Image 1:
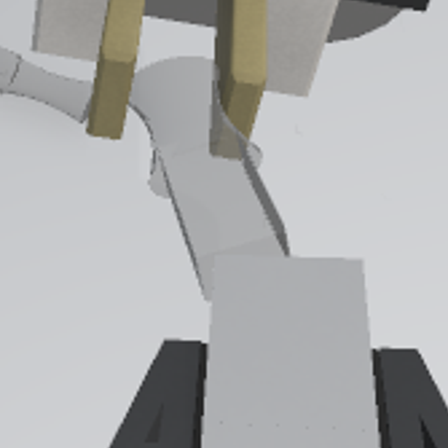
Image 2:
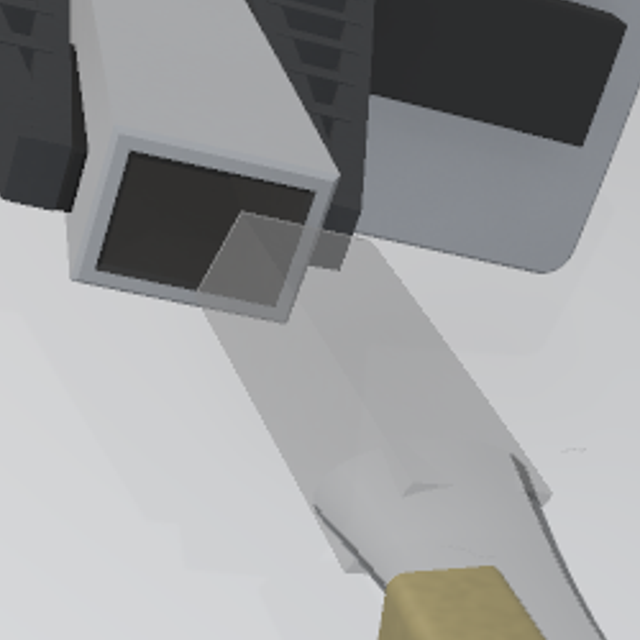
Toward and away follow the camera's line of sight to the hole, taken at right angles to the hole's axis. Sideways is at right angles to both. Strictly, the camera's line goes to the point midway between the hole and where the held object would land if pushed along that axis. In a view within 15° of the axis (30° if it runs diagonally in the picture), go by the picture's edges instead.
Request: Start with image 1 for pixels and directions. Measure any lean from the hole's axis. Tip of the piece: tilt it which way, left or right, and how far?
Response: 16° to the left
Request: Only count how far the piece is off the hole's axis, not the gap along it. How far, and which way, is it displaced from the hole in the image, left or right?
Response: 4.6 mm left
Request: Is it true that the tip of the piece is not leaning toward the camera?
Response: No
